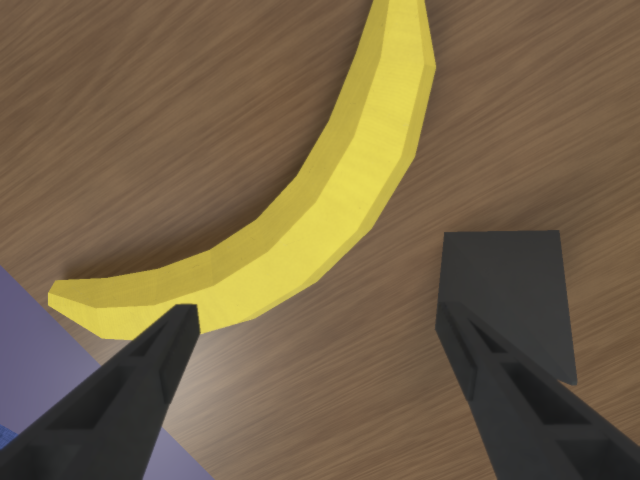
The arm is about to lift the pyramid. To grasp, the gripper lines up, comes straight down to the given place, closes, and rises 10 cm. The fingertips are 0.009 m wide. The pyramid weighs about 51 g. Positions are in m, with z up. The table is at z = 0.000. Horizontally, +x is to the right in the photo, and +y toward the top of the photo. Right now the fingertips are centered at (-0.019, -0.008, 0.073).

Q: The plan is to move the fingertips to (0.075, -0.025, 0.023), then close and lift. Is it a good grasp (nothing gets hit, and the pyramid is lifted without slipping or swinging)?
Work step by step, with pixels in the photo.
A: Open fingertips: (473, 285) and (638, 283)
Their height above the table: 0.023 m
Way in: clear.
The fingers overlap it by 0.029 m from their tips.
Width at the pads: 0.032 m
Once gripped, the pads press on it about 20° from head-on.
Weight: about 51 g
Center of mass: (509, 301), 0.011 m horizontally from the middle of where it's gripped
The pads can hold that.
Answer: Yes.
